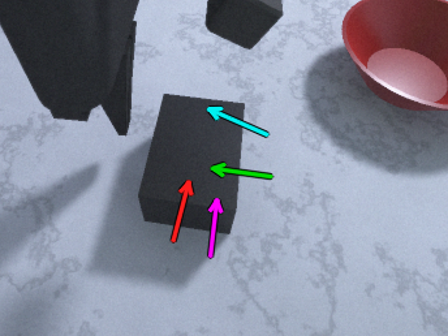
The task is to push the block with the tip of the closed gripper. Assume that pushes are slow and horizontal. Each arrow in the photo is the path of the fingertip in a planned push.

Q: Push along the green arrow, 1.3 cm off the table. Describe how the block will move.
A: It slides along with almost no turn.
